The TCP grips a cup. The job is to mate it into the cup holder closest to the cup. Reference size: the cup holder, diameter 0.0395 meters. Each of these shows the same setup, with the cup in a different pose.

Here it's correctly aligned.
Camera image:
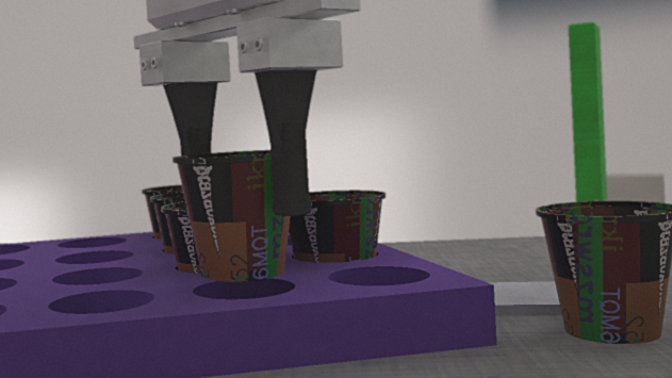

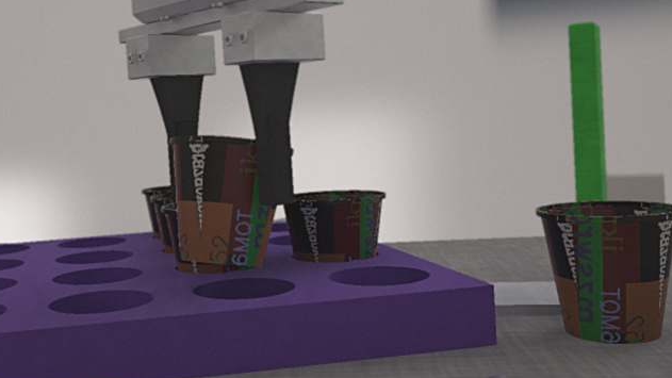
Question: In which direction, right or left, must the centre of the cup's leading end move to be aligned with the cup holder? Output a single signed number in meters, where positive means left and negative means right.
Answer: -0.0082
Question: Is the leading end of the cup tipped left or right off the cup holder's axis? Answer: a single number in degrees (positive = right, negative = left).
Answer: -8
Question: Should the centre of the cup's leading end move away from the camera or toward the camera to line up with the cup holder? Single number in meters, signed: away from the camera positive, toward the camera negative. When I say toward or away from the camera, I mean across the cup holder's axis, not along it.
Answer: -0.0007
